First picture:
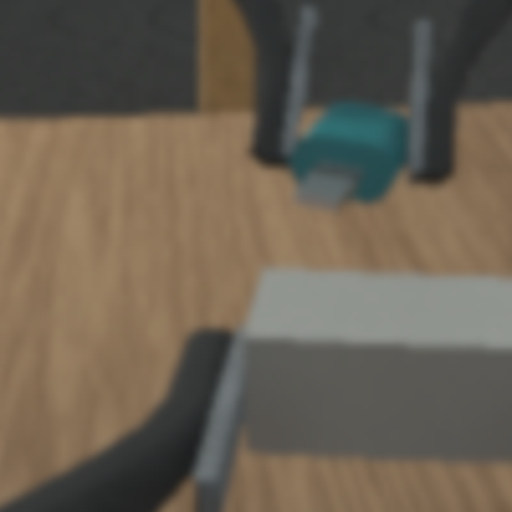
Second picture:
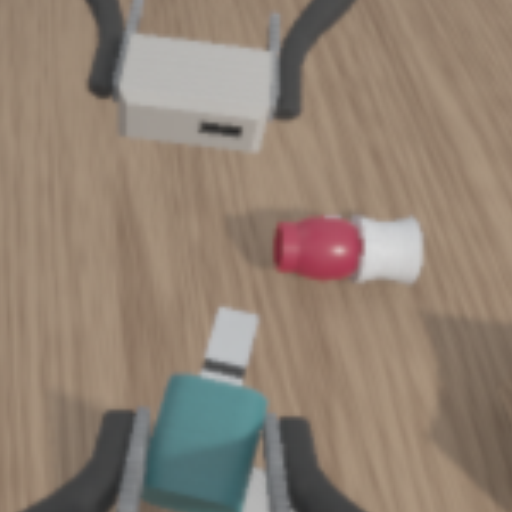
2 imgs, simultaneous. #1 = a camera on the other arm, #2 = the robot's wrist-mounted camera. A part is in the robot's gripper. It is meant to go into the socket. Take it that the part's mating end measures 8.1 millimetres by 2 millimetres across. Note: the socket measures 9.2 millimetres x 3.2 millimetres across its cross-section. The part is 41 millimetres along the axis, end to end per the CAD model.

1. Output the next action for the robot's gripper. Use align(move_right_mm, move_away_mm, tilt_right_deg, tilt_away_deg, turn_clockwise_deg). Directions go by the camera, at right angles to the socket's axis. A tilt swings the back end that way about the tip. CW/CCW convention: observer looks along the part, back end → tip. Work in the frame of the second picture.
align(-7.0, -2.9, 10, 0, 4)
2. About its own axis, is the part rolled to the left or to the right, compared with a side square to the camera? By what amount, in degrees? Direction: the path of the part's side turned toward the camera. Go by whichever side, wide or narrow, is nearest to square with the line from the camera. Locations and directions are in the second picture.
Hard to tell from this view: probably between 18° left and 16° right. A closer look or another angle would help.
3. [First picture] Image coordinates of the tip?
[316, 202]
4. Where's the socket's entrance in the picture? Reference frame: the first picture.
[343, 314]
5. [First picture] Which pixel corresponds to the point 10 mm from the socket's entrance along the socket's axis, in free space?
[347, 283]
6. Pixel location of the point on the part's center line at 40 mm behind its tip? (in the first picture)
[366, 135]
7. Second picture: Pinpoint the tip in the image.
[239, 313]
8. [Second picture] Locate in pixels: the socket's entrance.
[220, 129]
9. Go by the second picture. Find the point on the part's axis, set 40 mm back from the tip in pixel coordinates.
[189, 500]
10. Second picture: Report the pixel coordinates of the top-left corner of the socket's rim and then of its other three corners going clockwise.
[201, 122], [241, 127], [239, 136], [200, 131]
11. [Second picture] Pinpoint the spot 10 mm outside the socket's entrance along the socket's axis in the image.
[217, 162]
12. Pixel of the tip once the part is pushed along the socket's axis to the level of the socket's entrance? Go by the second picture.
[249, 140]
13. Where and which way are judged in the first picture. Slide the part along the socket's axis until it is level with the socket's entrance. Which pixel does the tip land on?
[289, 327]
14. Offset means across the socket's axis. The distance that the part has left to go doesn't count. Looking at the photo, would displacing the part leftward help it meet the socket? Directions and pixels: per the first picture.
No
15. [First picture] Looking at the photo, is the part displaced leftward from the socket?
Yes
